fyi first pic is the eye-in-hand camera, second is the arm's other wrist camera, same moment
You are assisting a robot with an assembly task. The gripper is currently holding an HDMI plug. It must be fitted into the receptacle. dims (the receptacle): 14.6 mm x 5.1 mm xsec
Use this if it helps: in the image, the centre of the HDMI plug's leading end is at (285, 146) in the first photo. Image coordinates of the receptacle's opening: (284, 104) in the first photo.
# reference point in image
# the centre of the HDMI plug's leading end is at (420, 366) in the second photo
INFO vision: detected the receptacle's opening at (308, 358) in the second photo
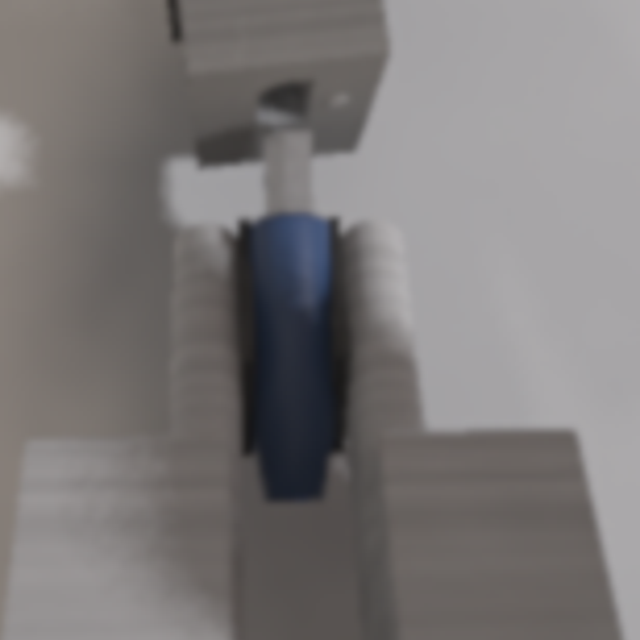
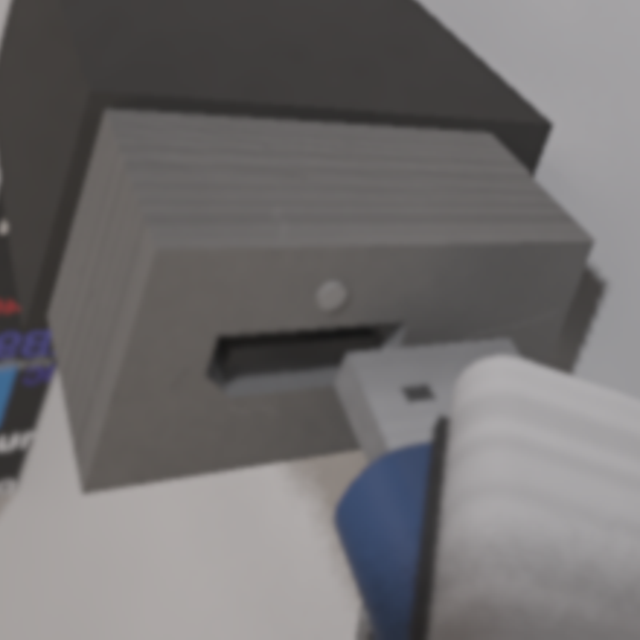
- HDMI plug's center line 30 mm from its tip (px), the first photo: (291, 443)
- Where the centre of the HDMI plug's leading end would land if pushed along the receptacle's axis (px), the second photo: (408, 347)
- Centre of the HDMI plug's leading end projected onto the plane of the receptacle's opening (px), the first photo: (283, 126)

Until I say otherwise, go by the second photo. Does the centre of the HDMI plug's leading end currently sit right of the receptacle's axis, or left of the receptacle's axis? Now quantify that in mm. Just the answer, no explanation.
Right, 6 mm

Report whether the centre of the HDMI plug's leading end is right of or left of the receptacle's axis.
Right

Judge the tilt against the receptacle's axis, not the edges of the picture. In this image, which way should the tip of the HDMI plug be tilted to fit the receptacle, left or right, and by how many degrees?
Left, 4 degrees

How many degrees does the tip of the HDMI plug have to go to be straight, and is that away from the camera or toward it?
5°, away from the camera

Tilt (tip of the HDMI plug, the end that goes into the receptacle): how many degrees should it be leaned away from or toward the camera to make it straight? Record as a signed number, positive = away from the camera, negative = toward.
5°

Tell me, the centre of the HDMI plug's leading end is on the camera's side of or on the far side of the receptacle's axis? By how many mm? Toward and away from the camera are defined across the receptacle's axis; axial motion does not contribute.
Far side, 5 mm

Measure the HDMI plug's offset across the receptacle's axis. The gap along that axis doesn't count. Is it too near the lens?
No
